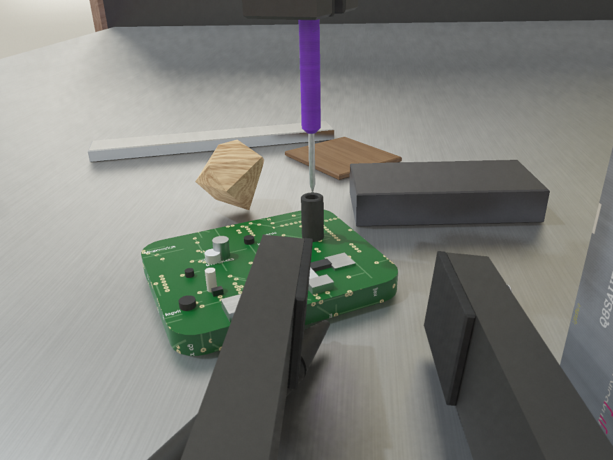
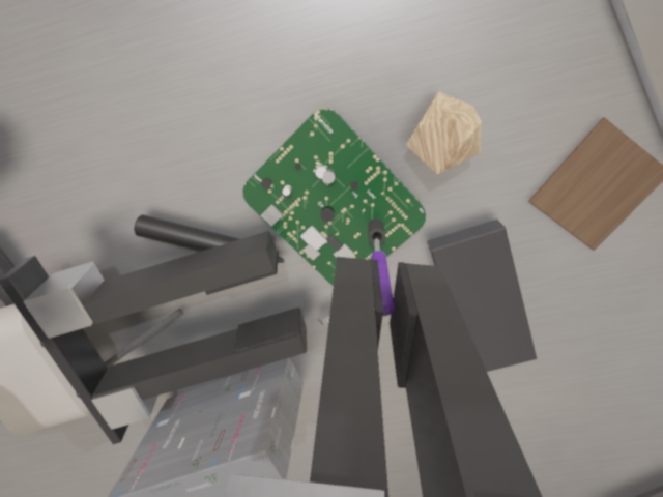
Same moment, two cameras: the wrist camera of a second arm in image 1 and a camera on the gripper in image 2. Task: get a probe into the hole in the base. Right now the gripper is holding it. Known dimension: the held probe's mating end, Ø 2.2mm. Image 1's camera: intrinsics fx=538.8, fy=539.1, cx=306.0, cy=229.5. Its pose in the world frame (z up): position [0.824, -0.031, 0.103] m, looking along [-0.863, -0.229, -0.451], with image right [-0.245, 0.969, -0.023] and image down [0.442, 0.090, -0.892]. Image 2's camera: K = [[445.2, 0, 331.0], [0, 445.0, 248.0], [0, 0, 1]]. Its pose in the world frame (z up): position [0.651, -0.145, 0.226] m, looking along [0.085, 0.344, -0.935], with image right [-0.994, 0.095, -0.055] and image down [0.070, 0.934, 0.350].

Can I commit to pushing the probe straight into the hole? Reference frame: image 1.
Yes. It's lined up and straight, so push it straight in.
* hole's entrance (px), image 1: [312, 196]
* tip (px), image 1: [312, 192]
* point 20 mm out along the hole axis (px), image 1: [311, 143]
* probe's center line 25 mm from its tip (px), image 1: [311, 125]
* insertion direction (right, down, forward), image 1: [0.02, 0.89, 0.45]
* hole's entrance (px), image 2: [377, 237]
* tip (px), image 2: [376, 238]
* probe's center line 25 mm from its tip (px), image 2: [378, 258]
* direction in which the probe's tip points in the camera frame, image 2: [0.06, -0.35, 0.94]
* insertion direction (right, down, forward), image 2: [0.06, -0.35, 0.94]
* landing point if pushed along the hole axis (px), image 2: [376, 237]
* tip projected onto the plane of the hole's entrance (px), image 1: [312, 196]
